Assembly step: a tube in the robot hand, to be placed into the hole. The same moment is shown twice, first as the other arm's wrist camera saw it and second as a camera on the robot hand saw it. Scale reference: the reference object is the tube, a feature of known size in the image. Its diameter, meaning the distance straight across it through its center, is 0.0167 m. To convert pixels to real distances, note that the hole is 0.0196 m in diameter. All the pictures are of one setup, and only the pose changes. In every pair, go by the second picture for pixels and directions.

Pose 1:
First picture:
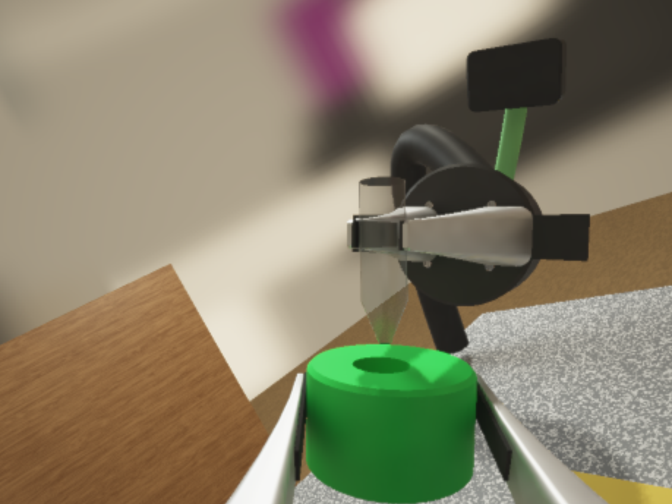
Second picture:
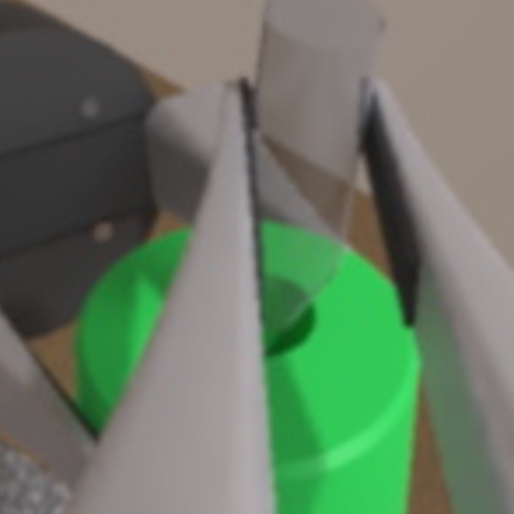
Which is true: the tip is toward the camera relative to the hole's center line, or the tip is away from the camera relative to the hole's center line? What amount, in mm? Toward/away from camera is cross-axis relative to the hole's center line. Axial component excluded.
toward, 7.5 mm
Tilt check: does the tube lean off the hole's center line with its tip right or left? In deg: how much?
left, 4.9°

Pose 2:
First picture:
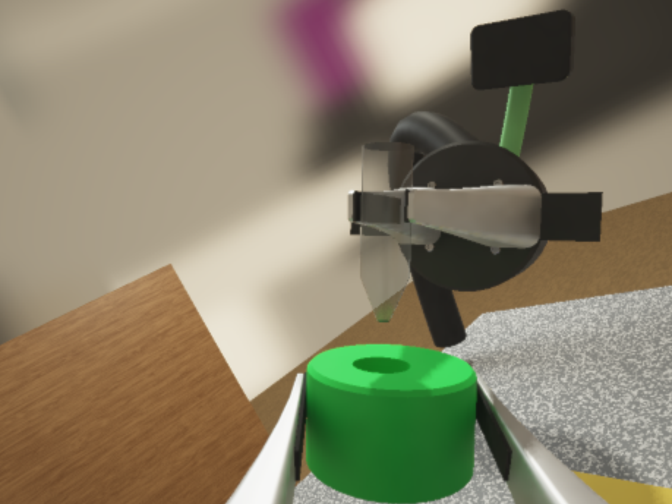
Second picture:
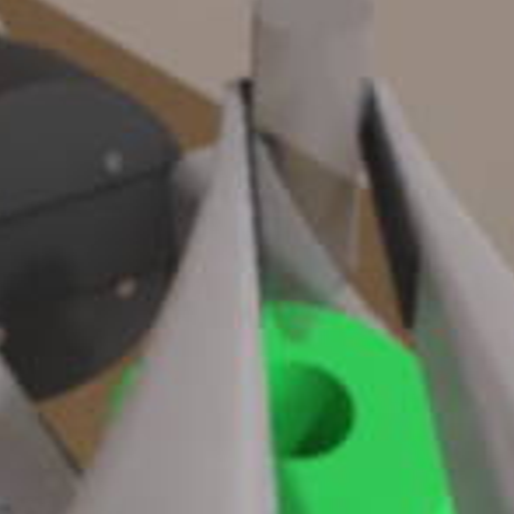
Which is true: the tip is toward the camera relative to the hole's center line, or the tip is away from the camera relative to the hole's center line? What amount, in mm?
away, 0.1 mm
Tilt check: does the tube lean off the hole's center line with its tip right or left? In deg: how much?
right, 0.3°
